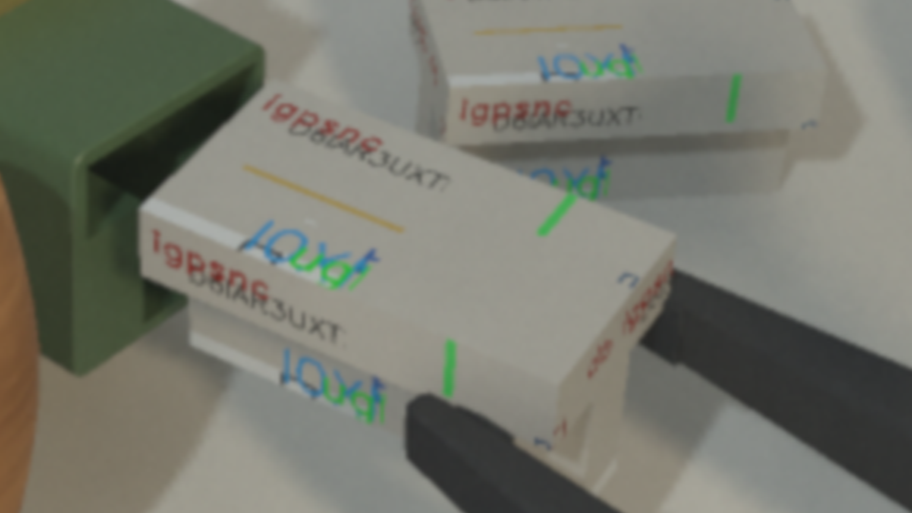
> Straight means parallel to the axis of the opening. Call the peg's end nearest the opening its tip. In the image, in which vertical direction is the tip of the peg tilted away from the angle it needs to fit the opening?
Down

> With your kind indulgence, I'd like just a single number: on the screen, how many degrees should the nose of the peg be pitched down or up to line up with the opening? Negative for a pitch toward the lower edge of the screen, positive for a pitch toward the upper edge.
+6°

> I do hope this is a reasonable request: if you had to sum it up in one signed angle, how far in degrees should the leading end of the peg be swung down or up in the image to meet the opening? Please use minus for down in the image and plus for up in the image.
+6°

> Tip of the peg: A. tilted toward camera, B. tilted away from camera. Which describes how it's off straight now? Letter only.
A

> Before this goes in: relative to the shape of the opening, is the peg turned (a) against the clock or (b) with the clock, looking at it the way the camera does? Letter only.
a

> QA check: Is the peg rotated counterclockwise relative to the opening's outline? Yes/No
Yes

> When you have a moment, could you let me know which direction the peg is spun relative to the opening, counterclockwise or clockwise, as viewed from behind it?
Counterclockwise
